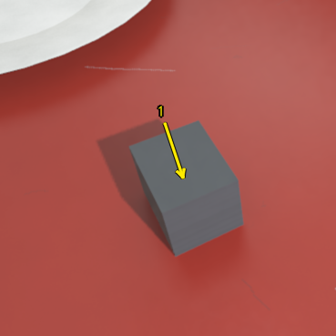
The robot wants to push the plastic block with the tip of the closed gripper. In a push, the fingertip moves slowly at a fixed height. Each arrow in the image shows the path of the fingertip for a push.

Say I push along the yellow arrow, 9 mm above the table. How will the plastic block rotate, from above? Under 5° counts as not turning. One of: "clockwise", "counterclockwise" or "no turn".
no turn
